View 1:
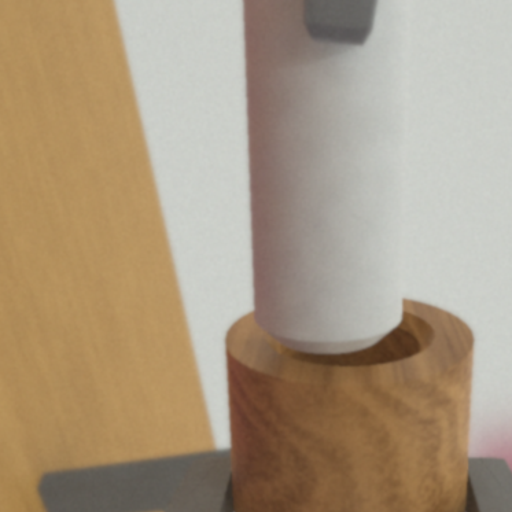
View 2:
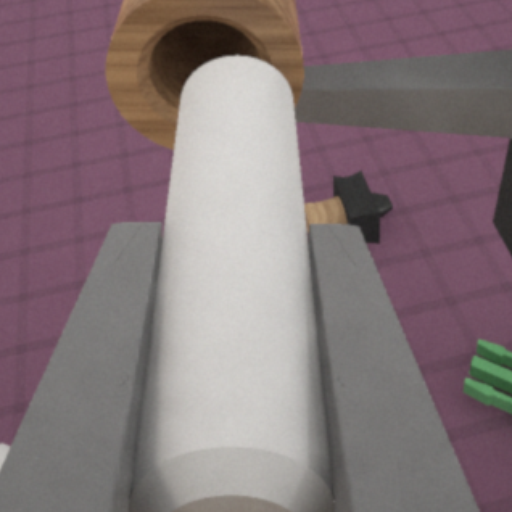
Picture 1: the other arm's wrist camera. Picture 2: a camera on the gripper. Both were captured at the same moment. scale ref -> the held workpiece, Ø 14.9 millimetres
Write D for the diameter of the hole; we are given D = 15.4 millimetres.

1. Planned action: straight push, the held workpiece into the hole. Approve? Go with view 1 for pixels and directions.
Not yet. Move the held workpiece 2.2 mm right and 4.3 mm away from the camera. Then push it straight in.
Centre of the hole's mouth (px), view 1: x=349, y=331
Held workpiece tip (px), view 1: x=328, y=332
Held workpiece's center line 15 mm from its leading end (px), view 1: x=327, y=185
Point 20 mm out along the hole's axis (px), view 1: x=349, y=145
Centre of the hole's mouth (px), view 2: x=205, y=75
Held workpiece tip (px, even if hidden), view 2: x=237, y=95
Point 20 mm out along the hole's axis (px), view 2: x=197, y=172
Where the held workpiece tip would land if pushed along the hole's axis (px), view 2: x=237, y=89
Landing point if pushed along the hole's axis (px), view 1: x=328, y=346
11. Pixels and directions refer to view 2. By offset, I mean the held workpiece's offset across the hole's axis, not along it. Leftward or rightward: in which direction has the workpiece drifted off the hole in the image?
Rightward
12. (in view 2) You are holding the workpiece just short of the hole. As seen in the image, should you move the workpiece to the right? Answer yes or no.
No
